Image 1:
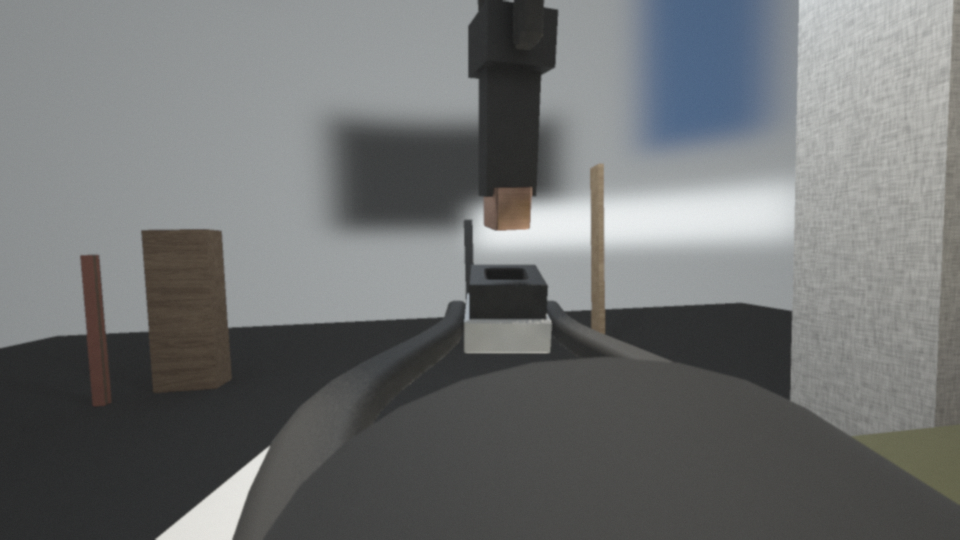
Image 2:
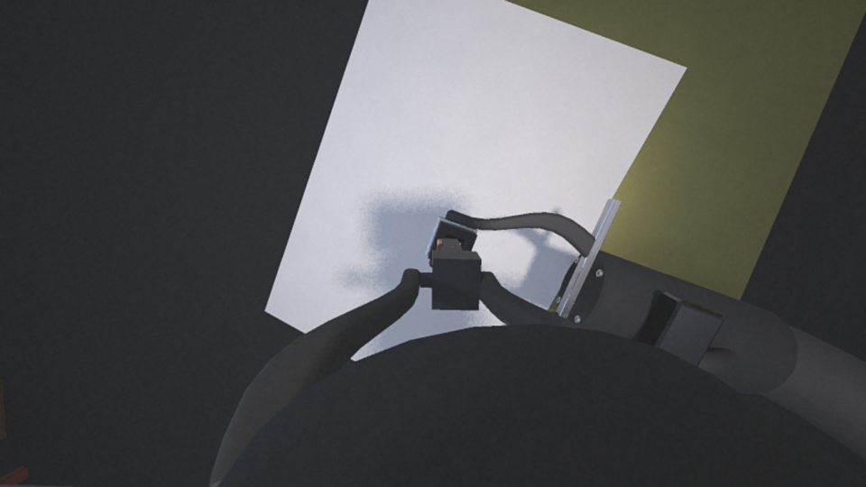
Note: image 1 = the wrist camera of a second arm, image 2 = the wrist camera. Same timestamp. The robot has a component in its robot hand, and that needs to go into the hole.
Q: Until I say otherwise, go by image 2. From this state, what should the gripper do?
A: Twist the component 18 degrees clockwise, as seen from its tail end. Shift the component 4.2 mm right and 1.8 mm down in the image. Then push it straight in.

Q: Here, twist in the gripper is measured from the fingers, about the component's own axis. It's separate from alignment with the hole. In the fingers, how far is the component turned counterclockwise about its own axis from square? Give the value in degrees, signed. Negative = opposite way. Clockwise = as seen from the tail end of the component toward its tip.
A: 1

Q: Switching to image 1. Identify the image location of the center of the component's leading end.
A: (506, 227)

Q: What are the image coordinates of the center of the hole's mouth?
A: (505, 273)

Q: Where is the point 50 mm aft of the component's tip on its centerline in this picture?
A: (509, 71)

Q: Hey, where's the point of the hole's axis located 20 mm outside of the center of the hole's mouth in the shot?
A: (506, 217)

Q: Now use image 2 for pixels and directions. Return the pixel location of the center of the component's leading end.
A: (448, 250)

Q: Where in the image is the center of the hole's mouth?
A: (452, 247)

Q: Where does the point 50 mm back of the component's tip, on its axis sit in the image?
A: (453, 274)

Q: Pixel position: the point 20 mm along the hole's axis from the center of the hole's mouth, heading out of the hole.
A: (455, 254)

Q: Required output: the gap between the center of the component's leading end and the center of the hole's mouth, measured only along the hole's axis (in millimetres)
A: 15.7 mm

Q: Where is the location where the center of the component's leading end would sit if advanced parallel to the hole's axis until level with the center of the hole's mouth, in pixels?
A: (446, 244)

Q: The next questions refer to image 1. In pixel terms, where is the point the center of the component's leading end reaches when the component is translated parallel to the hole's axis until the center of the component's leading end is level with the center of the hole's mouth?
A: (505, 270)
